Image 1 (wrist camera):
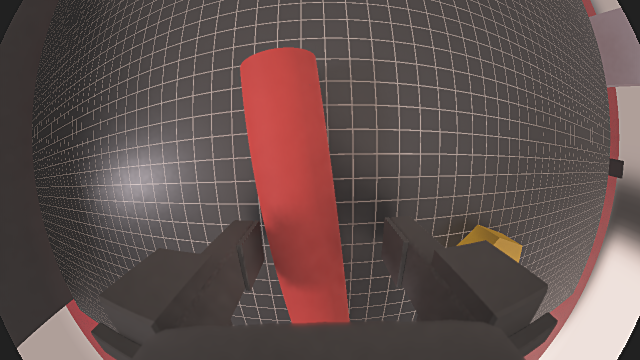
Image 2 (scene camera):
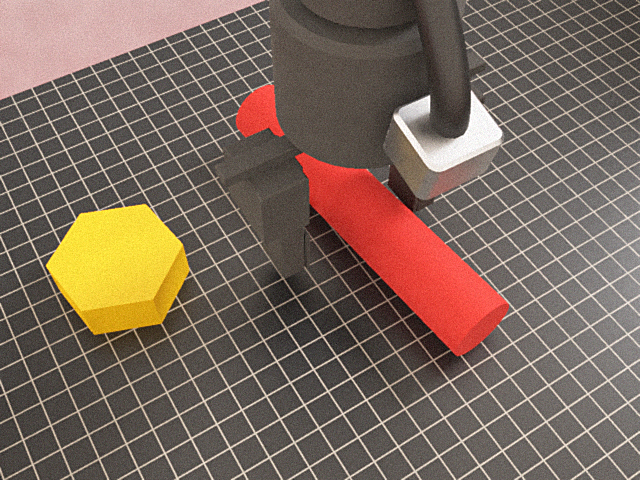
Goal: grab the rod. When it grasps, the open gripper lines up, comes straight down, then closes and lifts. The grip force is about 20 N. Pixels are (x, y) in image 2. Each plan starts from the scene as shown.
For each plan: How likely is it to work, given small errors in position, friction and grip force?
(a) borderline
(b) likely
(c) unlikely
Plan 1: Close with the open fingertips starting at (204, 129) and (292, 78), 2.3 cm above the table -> a
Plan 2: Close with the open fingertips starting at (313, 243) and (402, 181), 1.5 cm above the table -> b
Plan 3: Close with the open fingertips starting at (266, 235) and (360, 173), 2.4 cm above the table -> c
